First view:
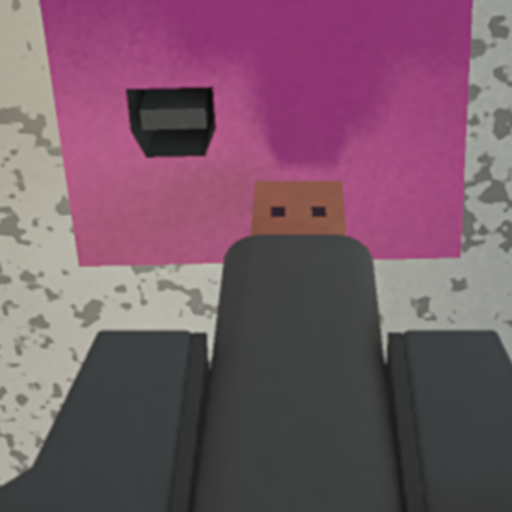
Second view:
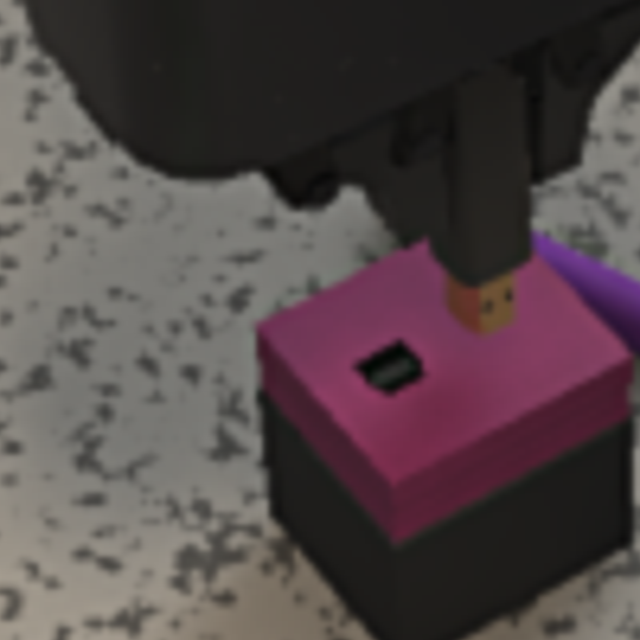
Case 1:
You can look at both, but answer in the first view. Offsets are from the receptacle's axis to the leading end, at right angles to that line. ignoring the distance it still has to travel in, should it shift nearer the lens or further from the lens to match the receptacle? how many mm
nearer the lens, 3.4 mm
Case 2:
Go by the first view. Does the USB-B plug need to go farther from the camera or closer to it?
Closer to the camera, by 3.4 mm.
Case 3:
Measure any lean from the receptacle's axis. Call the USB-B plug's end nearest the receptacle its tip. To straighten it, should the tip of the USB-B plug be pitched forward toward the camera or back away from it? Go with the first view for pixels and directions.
The tip should be pitched forward toward the camera.
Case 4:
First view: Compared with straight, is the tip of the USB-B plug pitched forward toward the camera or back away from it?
The tip is pitched back away from the camera.
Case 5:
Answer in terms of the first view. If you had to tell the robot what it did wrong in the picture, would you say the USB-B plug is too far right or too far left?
I'd say it's too far right.
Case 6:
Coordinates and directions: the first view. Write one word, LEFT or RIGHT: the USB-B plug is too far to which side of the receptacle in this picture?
RIGHT
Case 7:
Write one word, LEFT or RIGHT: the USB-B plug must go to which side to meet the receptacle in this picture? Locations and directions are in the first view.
LEFT
